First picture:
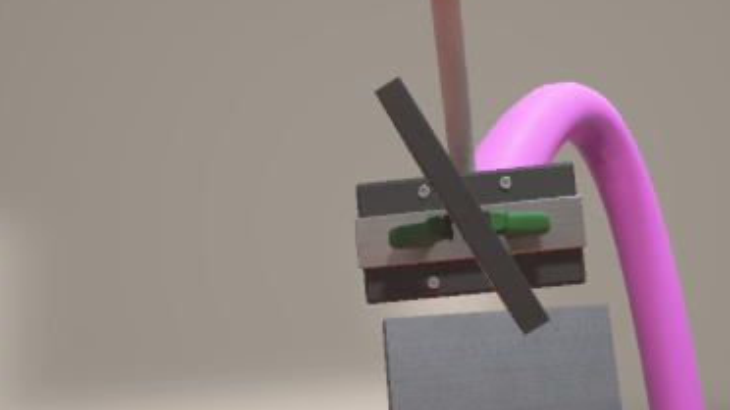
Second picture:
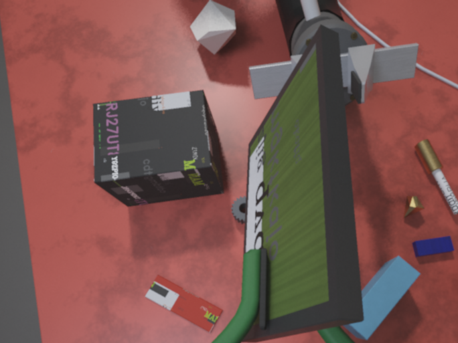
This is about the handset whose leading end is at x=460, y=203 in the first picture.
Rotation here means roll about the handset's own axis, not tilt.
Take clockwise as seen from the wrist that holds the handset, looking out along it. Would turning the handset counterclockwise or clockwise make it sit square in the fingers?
counterclockwise
